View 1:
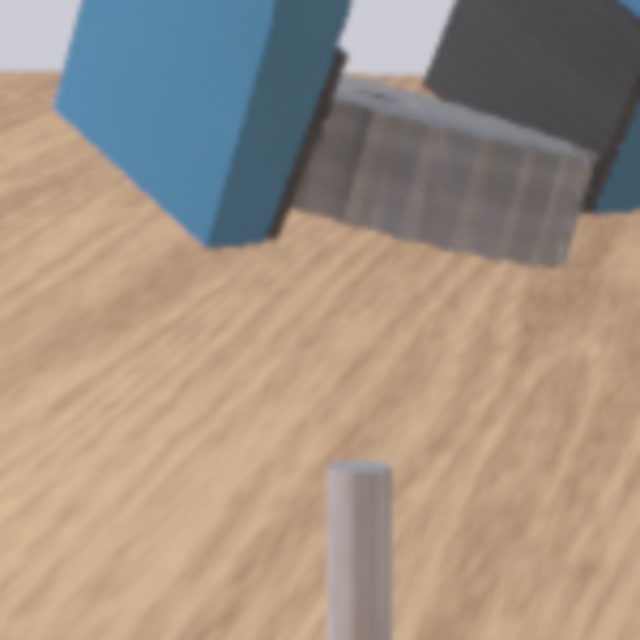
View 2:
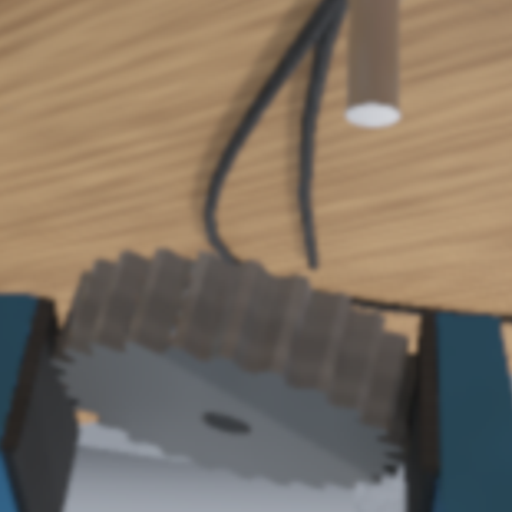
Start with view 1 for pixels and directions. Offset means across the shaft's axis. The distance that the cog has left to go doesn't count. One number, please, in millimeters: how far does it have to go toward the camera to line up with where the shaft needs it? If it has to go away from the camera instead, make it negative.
+18 mm

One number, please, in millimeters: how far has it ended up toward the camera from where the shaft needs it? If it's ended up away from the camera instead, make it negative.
-18 mm

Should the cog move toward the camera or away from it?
toward

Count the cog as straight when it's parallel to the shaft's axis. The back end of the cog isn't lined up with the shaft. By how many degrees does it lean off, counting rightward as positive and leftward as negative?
+15.6°
